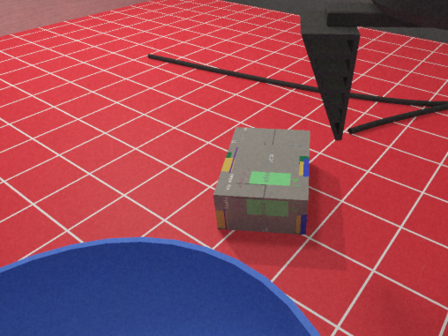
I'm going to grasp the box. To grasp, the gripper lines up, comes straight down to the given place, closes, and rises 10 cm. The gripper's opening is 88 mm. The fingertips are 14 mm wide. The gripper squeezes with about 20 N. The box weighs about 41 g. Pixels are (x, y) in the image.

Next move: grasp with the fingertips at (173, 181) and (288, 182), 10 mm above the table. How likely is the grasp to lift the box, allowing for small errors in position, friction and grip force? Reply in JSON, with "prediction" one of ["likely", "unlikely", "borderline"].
{"prediction": "unlikely"}
